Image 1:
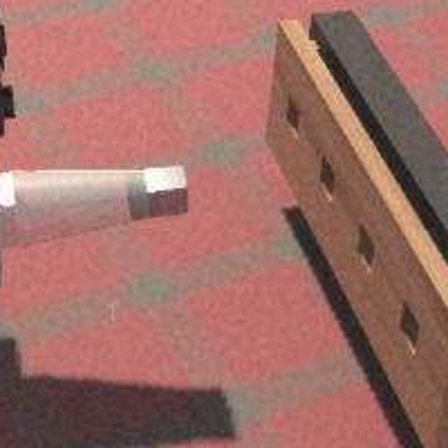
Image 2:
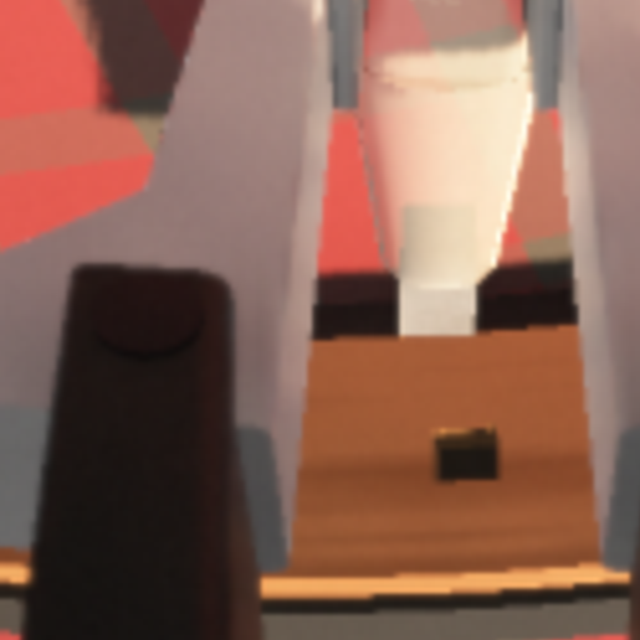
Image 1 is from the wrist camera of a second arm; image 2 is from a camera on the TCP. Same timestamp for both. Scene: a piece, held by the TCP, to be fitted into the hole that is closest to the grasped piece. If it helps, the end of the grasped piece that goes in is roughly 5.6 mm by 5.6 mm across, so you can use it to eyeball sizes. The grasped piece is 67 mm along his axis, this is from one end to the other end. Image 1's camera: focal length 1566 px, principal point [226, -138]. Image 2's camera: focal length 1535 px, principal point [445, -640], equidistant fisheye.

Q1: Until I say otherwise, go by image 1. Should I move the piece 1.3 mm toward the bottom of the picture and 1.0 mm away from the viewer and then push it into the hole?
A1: Not yet. Swing the piece's tail end 8 deg toward the viewer, pivoting on its tip. Then make that move, and push it straight in.
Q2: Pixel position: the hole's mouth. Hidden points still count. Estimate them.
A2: [327, 178]
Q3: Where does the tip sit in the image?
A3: [185, 189]
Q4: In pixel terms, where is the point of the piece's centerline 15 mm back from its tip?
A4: [96, 199]
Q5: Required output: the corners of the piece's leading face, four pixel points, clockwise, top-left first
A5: [183, 165], [188, 187], [188, 213], [183, 191]
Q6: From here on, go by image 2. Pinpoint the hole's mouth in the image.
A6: [465, 454]
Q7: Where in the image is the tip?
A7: [437, 310]
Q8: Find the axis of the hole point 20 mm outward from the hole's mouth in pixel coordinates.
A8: [442, 333]
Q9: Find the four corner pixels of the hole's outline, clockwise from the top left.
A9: [432, 430], [497, 426], [499, 478], [432, 482]
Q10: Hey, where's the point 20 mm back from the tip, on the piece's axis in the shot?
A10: [442, 128]
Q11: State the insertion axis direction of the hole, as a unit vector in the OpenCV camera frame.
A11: [0.10, 0.94, 0.31]
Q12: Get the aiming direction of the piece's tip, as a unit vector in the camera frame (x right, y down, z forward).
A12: [-0.02, 0.97, 0.24]
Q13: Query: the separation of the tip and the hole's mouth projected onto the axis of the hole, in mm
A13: 25.4
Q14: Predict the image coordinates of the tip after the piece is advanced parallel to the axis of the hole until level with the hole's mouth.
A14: [466, 468]
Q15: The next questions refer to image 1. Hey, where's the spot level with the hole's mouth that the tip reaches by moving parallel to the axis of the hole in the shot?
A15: [328, 170]
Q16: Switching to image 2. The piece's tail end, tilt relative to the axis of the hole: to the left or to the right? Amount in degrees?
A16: 7 deg right
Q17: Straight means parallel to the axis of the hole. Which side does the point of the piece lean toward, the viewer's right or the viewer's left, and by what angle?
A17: The viewer's left, 7°
